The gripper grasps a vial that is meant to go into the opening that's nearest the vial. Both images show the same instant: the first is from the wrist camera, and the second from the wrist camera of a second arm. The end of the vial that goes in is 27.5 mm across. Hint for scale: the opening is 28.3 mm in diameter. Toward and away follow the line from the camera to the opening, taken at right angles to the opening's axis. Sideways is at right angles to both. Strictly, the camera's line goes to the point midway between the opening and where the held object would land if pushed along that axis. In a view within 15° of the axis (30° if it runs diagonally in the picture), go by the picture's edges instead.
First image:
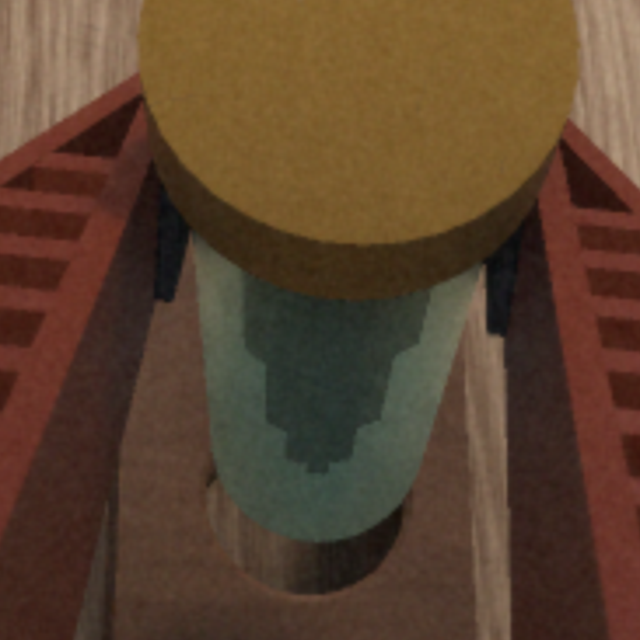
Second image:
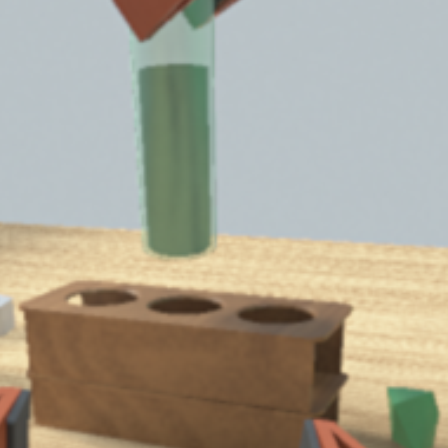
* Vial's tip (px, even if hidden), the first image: (317, 439)
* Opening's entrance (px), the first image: (307, 494)
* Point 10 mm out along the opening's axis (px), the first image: (319, 473)
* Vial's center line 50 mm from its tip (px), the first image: (331, 311)
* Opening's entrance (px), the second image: (185, 304)
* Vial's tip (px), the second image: (179, 249)
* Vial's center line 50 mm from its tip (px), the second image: (174, 105)
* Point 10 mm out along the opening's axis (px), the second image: (185, 278)
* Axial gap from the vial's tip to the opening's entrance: 21.1 mm
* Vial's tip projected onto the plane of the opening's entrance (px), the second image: (180, 305)
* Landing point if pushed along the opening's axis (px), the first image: (292, 485)

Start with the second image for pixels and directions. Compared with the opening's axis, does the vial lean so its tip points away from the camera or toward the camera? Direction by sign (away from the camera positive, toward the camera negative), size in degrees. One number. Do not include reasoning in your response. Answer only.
8

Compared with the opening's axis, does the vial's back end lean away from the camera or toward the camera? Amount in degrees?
Toward, 8°

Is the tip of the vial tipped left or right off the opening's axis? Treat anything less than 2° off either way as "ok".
ok

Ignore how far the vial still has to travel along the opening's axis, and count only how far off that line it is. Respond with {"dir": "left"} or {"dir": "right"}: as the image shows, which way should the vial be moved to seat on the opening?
{"dir": "right"}

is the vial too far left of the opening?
yes

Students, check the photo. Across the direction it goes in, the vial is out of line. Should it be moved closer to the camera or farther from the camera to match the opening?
Farther

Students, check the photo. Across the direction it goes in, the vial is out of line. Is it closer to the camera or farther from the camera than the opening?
Closer

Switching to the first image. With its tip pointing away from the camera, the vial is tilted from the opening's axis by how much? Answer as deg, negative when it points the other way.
6

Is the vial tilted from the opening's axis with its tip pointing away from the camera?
Yes

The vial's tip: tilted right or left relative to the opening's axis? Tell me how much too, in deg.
Right, 6°
